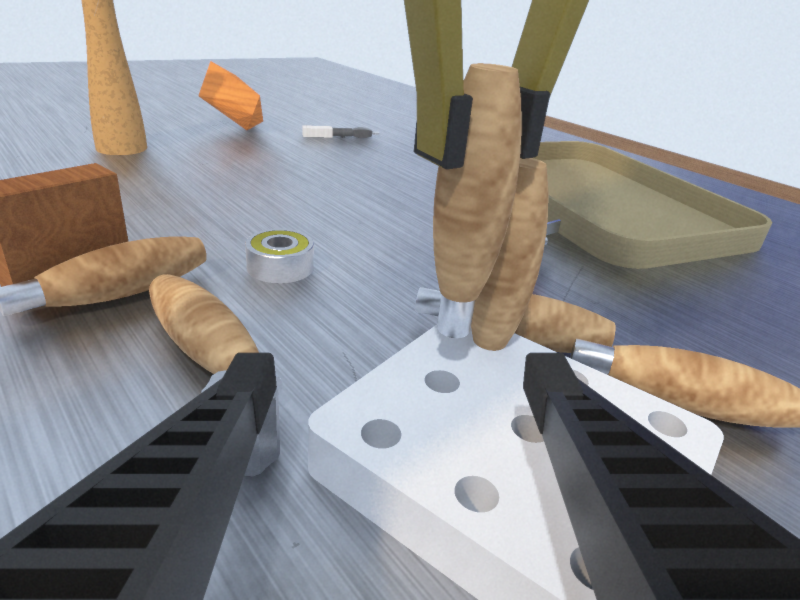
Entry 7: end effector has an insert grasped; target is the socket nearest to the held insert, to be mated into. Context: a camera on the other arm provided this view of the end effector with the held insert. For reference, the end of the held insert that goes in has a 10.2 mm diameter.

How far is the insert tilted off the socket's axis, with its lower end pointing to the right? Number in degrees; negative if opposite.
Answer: 0.4
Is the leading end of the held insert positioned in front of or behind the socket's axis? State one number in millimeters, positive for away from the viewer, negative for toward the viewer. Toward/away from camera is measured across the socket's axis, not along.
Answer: 9.8
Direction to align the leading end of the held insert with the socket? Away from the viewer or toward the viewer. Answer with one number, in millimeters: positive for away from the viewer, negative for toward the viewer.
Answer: -9.8
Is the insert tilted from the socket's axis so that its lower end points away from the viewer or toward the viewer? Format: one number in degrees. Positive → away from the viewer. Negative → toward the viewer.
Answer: 0.5
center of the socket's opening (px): (442, 381)
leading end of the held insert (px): (453, 329)
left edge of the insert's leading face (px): (437, 326)
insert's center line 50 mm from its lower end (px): (477, 171)
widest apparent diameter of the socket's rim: 36 px
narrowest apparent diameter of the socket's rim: 22 px
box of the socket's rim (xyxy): [424, 370, 459, 393]
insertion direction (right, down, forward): [-0.09, 0.86, 0.50]
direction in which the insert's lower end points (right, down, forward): [-0.08, 0.86, 0.51]
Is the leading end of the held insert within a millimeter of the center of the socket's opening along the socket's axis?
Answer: no
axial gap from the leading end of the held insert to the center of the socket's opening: 13.0 mm
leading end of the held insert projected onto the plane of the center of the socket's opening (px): (447, 362)
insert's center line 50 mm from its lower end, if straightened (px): (479, 171)
